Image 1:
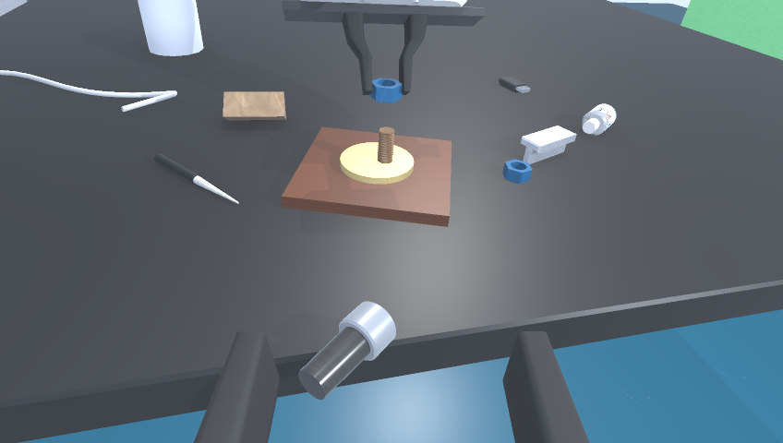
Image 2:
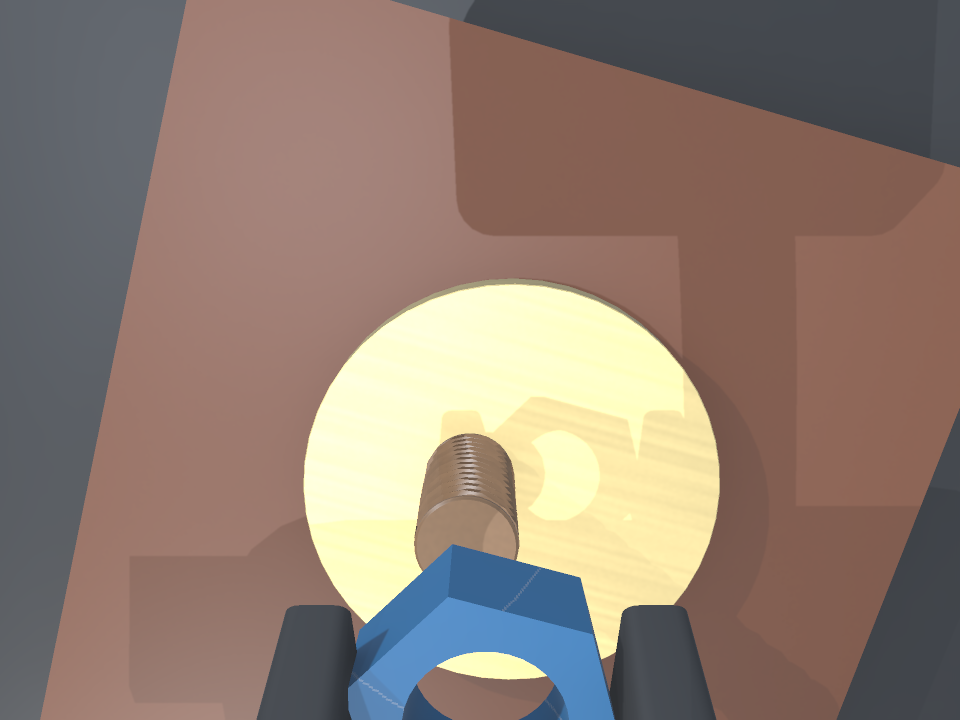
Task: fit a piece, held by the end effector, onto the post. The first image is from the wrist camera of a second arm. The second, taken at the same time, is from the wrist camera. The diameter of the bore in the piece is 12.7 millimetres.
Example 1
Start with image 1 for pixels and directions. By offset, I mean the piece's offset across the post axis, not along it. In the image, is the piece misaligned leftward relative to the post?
Yes
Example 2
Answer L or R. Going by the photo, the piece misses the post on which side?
L
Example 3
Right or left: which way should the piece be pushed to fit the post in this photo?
It should be pushed to the right.
